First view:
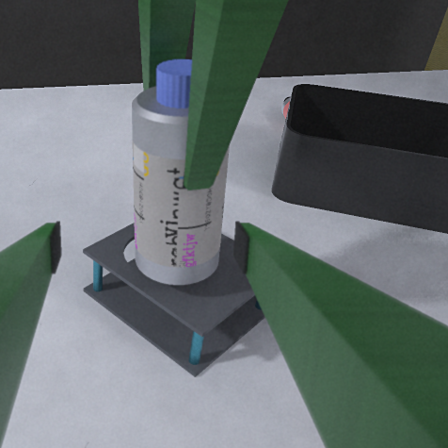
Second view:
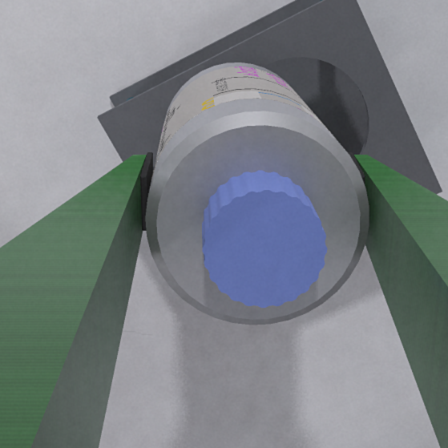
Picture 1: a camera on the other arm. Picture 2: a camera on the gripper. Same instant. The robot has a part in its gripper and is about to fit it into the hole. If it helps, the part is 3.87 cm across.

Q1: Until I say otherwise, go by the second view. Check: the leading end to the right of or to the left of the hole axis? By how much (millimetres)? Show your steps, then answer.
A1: Leading end at (235, 133), hole at (297, 128)
Gap along the axis ≈ 8.7 mm
Pushed straight in, it lands at (234, 125)
Its miss has a component of 60.6 px to the left
Scale that way ≈ 3.58 px/mm
Offset = 60.6 / 3.58 = 16.9 mm
So: 16.9 mm left
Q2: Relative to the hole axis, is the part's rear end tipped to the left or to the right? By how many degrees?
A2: 2° right
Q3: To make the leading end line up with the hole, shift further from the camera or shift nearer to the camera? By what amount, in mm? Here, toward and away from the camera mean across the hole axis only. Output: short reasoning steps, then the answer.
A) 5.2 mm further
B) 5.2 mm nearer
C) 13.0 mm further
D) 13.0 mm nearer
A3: The second view: leading end at (235, 133), hole at (297, 128)
The first view: leading end at (176, 260), hole at (163, 252)
Let g be the gap along the axis, d the offset away from the second view's camera, and s the offset to the right in the second view
s ≈ -16.9 mm
In the second view it looks -5.0 mm out along the axis: 0.27 g + 0.95 d + 0.14 s = -5.0
In the first view it looks -3.1 mm out along the axis: 0.8 g + 0.38 d + 0.47 s = -3.1
Solving: g = 8.5 mm, d = -5.2 mm
So: A
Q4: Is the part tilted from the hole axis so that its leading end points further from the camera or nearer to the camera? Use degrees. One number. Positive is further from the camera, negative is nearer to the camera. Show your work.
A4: If it were straight, the part would be seen about 15° from end-on
It's seen about 12° from end-on
Its rear end leans 15 - 12 = 3° nearer to the camera, so its leading end points further from the camera
So: 3
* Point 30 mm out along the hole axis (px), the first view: (168, 202)
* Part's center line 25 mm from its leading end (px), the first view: (178, 216)
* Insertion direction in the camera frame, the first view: [-0.04, 0.82, 0.58]
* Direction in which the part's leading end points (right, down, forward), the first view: [0.03, 0.82, 0.58]
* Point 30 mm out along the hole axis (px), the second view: (310, 159)
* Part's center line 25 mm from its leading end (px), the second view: (240, 154)
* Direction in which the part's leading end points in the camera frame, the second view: [-0.03, -0.24, 0.97]
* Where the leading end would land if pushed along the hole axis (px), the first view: (174, 275)
